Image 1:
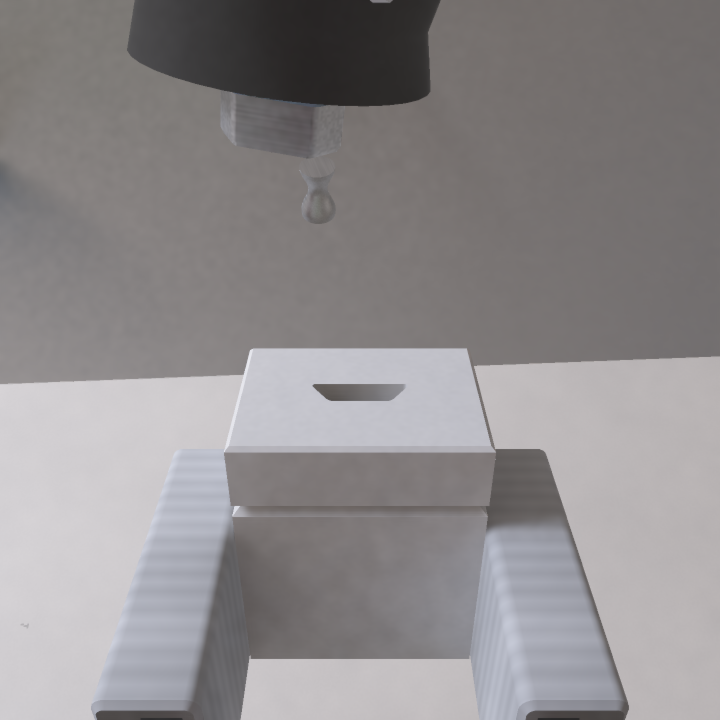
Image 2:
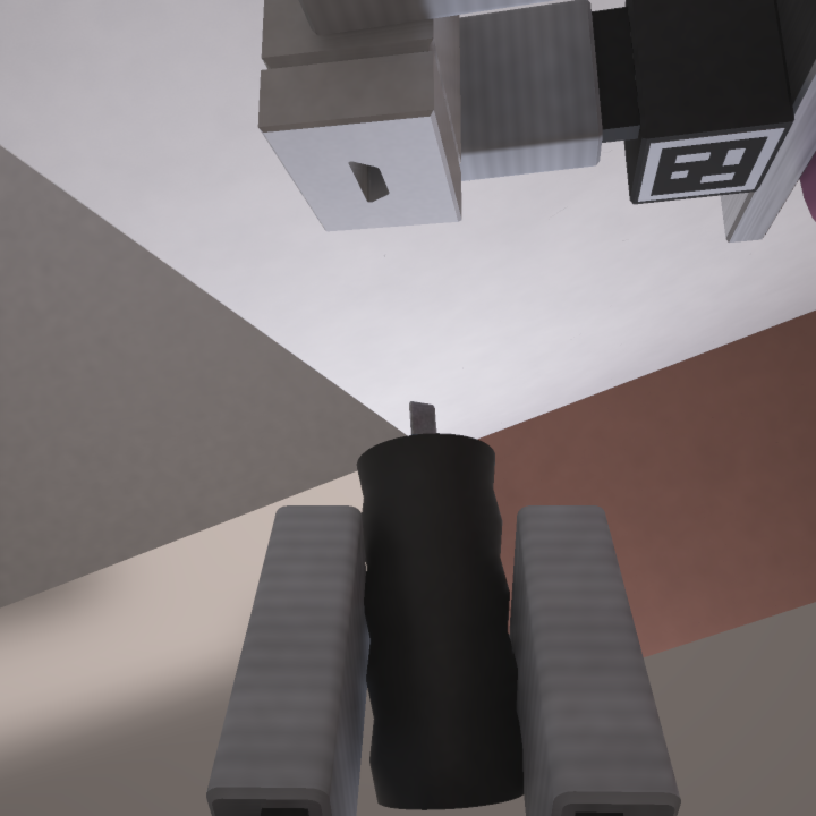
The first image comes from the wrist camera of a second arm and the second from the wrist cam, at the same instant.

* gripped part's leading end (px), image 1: (276, 146)
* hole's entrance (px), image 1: (359, 392)
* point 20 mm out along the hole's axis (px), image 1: (359, 185)
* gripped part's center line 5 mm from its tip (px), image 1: (280, 73)
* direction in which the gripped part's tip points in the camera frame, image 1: [-0.12, 0.79, 0.60]
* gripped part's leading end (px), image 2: (422, 414)
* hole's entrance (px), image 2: (371, 182)
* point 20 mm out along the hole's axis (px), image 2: (368, 362)
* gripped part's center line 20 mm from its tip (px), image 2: (436, 605)
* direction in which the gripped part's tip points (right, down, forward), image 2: [-0.06, -0.94, 0.34]
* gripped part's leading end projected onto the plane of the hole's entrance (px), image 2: (422, 204)
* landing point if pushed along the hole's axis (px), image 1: (293, 421)
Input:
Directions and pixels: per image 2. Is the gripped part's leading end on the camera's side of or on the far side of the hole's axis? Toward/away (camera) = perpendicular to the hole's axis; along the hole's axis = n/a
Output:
far side
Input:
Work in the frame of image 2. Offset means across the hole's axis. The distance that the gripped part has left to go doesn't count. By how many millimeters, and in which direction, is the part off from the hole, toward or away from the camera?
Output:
5.0 mm away from the camera
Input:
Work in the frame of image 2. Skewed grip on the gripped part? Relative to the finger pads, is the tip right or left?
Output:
left
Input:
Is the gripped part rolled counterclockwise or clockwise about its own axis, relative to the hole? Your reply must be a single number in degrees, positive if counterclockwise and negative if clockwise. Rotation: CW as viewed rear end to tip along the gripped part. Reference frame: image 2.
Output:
-8
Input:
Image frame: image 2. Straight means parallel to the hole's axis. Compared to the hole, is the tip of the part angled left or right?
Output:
Left.
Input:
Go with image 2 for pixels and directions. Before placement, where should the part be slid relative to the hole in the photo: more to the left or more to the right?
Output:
It should be slid more to the left.
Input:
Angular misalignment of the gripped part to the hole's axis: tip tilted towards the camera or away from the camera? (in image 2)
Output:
away
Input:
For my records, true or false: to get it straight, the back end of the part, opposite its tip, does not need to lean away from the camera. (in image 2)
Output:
False
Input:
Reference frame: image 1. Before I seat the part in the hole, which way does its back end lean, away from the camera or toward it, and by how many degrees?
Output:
Toward the camera, by 6 degrees.
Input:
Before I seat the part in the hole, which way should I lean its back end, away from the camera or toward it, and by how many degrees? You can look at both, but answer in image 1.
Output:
Away from the camera, by 6 degrees.
